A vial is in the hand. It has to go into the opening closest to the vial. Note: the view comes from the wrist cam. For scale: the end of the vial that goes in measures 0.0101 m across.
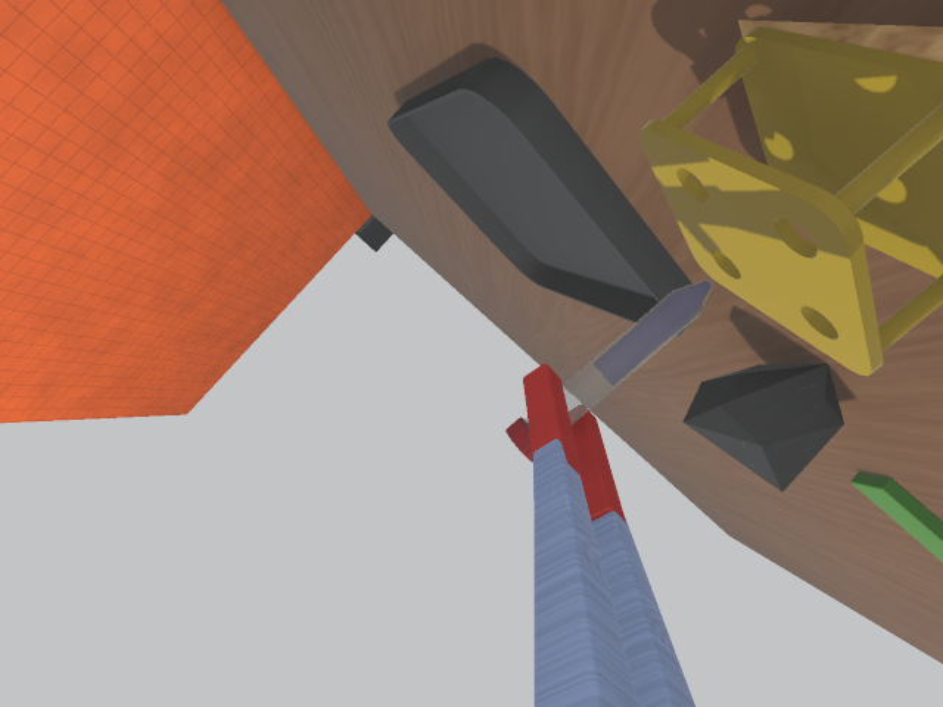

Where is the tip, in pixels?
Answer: x=710, y=281

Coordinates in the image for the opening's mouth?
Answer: x=725, y=264

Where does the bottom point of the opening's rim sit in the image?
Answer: x=739, y=278

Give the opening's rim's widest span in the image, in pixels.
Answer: 40 px

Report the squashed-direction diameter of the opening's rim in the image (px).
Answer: 12 px

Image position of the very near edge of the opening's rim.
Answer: x=730, y=260

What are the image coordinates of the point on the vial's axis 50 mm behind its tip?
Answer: x=575, y=398

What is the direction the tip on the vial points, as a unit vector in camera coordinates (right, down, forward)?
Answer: [0.74, -0.66, -0.09]

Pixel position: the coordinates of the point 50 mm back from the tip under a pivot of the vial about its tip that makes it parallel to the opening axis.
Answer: x=575, y=398

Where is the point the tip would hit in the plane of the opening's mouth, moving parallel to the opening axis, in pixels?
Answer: x=728, y=266
